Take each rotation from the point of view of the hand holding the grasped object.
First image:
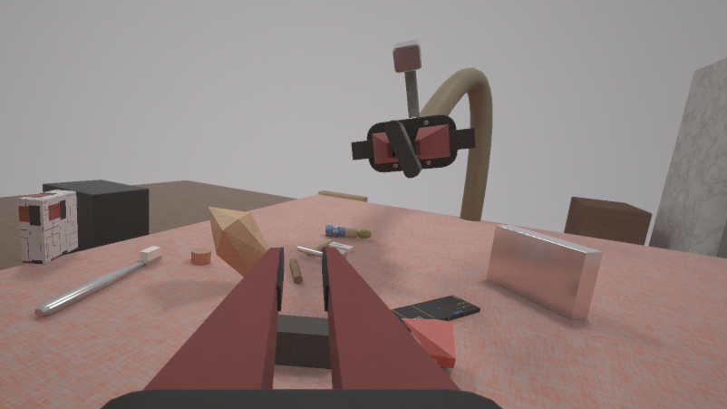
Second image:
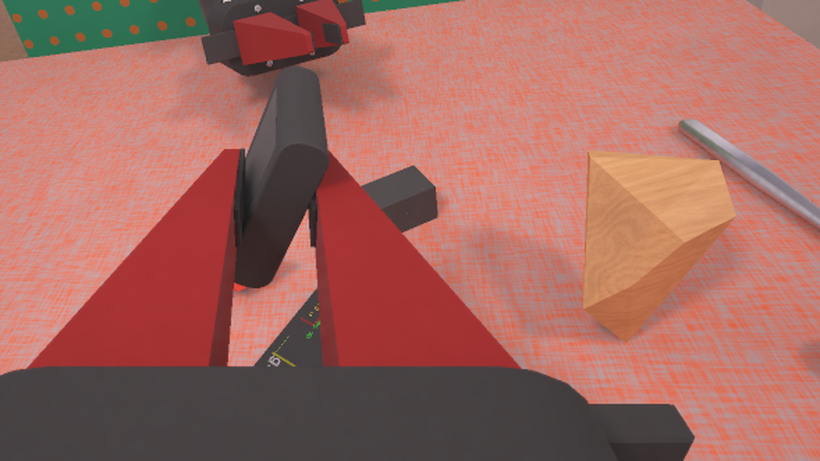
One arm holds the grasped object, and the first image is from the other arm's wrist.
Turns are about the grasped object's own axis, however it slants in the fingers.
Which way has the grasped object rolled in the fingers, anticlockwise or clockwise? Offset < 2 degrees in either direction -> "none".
Clockwise
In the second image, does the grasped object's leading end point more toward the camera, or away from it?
Away
